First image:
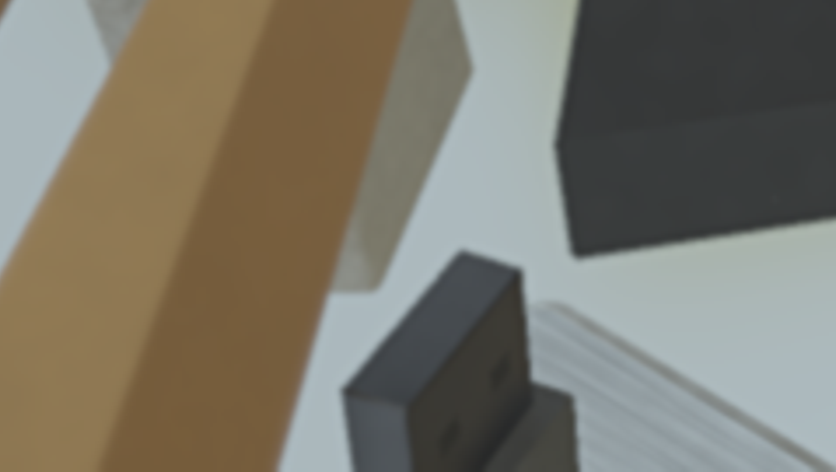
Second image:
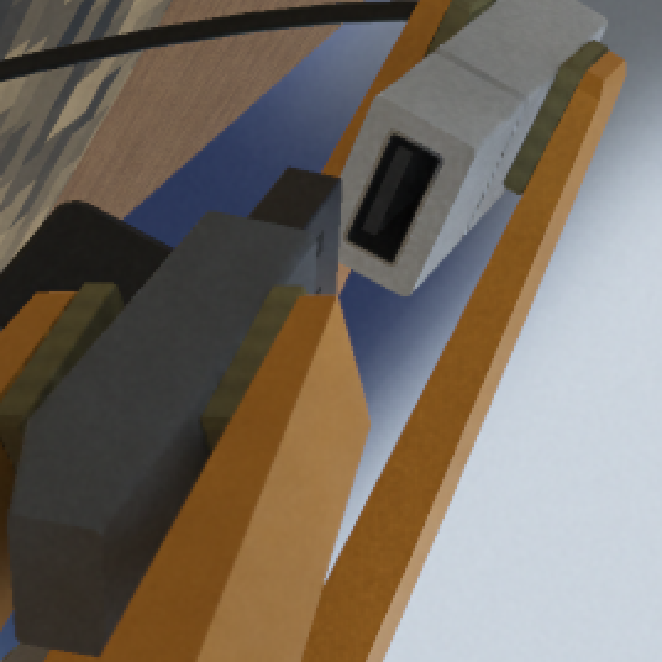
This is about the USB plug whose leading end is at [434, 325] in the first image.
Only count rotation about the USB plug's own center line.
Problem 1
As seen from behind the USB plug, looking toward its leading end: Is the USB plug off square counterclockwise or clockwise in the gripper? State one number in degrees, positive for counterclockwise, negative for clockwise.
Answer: -13
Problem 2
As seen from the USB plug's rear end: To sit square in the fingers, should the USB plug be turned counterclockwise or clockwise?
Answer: counterclockwise
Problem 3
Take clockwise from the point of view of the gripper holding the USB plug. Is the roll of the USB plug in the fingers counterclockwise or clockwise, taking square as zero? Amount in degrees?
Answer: 13° clockwise
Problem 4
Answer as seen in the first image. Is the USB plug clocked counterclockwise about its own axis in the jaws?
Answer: yes
